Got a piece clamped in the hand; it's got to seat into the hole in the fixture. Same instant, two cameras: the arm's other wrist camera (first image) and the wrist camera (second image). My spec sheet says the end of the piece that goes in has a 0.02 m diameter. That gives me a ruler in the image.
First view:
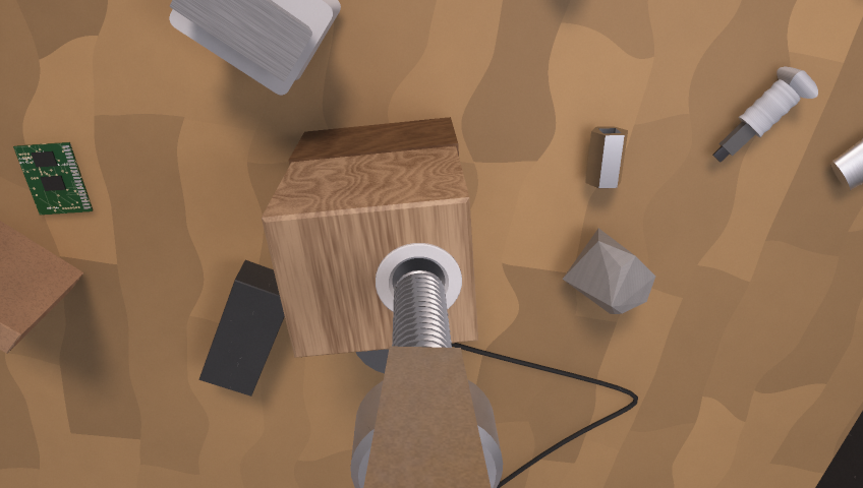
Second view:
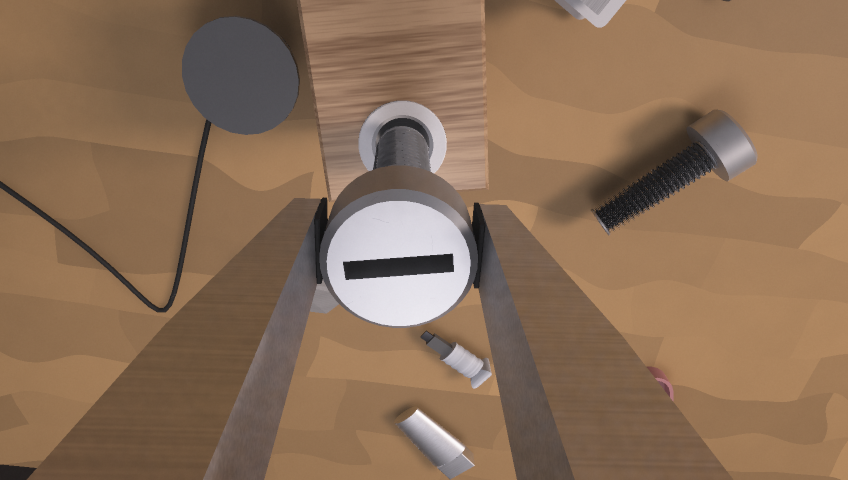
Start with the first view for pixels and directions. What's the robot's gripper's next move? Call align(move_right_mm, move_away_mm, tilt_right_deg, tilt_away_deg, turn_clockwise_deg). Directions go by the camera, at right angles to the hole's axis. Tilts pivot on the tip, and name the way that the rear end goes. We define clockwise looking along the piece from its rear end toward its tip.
align(0.0, 0.0, 0, 0, 0)
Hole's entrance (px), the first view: (418, 283)
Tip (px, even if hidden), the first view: (419, 291)
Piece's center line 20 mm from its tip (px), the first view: (420, 321)
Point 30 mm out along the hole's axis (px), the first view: (420, 327)
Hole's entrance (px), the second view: (402, 145)
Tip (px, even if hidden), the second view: (402, 150)
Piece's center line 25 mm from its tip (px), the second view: (401, 174)
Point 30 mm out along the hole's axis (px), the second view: (401, 172)
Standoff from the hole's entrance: 6.4 mm
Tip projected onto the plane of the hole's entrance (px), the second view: (402, 145)
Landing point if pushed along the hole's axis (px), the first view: (418, 283)
